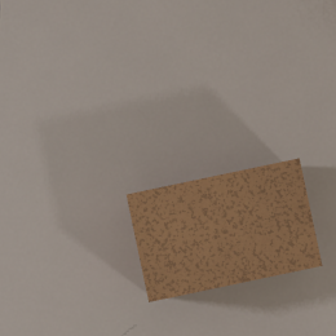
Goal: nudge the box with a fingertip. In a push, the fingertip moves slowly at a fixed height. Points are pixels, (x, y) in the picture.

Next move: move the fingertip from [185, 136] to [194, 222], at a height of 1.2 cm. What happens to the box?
It slides, and turns counterclockwise by about 30° (seen from above).
